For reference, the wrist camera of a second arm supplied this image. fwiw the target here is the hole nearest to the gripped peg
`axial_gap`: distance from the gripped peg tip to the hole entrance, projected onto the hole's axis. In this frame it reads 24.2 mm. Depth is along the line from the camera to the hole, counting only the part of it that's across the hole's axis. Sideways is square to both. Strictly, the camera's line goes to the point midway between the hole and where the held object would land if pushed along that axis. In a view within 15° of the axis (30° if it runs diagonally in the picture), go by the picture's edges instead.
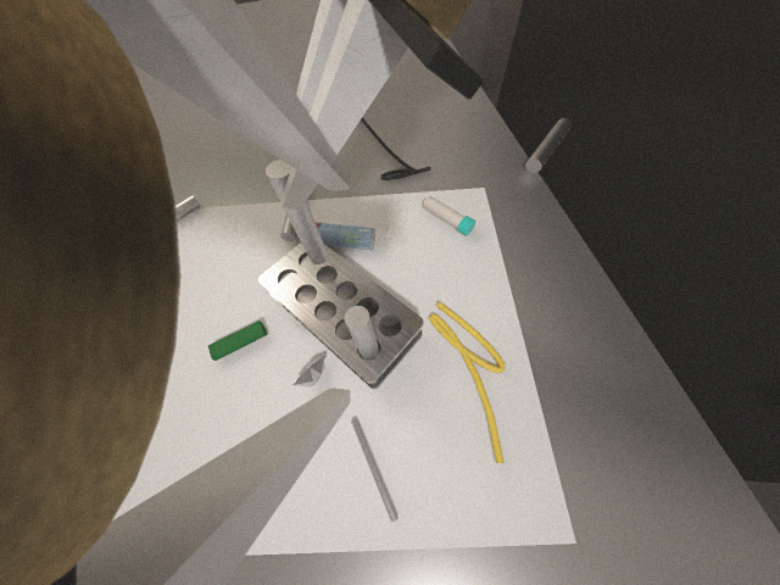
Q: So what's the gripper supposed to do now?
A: It's lined up and straight, so guide it straight in.
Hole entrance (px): [326, 274]
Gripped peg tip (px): [319, 256]
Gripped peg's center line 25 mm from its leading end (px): [309, 235]
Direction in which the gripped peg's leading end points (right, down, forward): [0.05, 0.46, 0.89]
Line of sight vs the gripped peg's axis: 38 degrees
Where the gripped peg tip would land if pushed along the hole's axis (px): [326, 273]
